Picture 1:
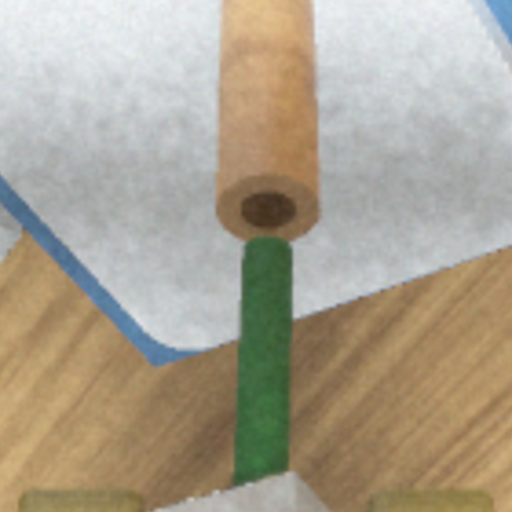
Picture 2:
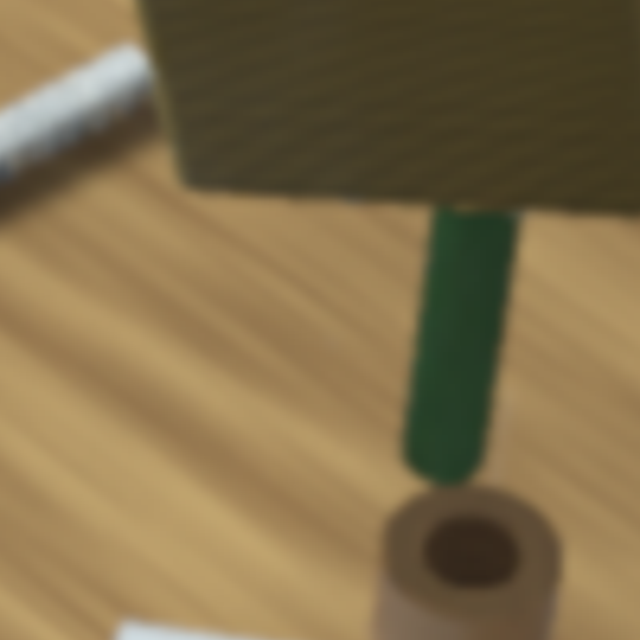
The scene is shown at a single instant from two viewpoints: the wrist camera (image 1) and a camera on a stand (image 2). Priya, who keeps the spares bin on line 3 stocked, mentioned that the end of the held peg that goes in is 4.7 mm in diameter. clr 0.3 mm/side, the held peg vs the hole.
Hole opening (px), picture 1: (268, 213)
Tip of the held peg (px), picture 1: (267, 252)
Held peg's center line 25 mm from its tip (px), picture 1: (261, 479)
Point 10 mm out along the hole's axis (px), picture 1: (268, 293)
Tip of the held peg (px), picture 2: (442, 452)
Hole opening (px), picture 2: (472, 547)
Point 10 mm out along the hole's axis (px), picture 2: (490, 422)
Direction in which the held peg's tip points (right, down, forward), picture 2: [-0.07, 0.72, 0.69]
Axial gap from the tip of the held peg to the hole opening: 6.9 mm
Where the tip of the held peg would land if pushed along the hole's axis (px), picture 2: (431, 538)
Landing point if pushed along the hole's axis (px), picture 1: (267, 197)
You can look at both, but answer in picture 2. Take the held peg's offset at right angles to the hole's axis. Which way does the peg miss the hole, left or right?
left
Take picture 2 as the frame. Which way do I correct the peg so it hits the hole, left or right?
right
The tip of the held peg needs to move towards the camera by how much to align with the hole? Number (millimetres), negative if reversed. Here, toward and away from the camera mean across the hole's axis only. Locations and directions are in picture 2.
+0.2
